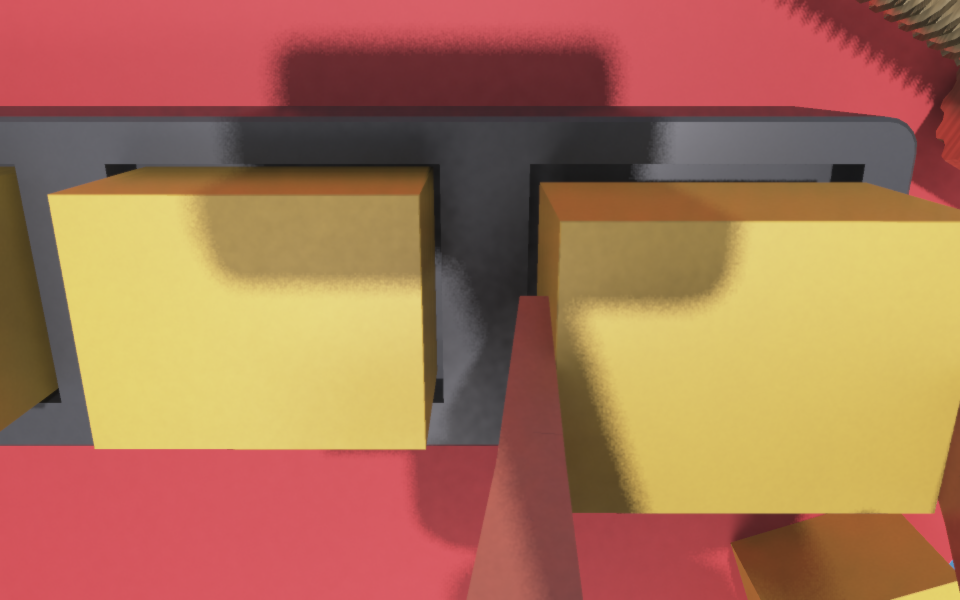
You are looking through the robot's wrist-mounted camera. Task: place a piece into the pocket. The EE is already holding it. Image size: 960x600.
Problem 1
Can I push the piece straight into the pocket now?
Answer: Yes. It's lined up and straight, so slide it straight in.
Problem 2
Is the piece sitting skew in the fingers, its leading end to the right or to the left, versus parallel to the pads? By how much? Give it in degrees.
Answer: 0.1 degrees right
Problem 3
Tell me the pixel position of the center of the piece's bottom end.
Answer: (691, 302)
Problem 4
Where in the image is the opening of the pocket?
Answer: (685, 289)
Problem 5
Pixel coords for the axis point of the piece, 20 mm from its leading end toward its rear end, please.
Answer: (731, 346)
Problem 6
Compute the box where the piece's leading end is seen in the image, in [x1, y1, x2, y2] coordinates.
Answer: [533, 182, 866, 410]
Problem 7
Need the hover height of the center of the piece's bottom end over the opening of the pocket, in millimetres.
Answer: 5.4
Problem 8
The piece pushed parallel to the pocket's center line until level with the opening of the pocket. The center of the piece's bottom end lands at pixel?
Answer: (682, 292)
